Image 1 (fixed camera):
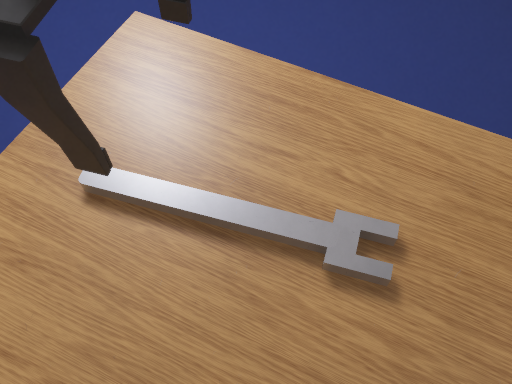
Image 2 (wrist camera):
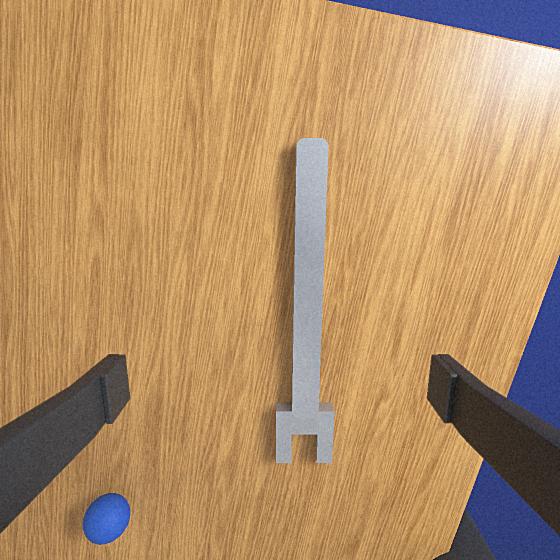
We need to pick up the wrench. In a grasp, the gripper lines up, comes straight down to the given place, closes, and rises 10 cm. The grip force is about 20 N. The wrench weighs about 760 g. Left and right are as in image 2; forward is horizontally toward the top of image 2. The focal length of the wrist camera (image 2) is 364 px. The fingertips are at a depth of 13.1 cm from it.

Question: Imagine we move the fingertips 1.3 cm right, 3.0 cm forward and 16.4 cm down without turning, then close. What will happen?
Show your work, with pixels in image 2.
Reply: Open fingertips: (225, 234) and (364, 235)
Their height above the table: 0.9 cm
Way in: clear.
The fingers overlap it by 0.5 cm from their tips.
Width at the pads: 2.3 cm
Once gripped, the pads press on it head-on.
Weight: about 760 g
Center of mass: (306, 330), 8.1 cm horizontally from the middle of where it's gripped
That's more twist than the pads can resist.
Answer: It swings in the fingers, since they grip too far from its center of mass.

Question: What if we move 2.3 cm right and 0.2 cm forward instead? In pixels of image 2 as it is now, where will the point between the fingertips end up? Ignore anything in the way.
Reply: (342, 370)

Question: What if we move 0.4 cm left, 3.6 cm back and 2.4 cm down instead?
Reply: (270, 421)
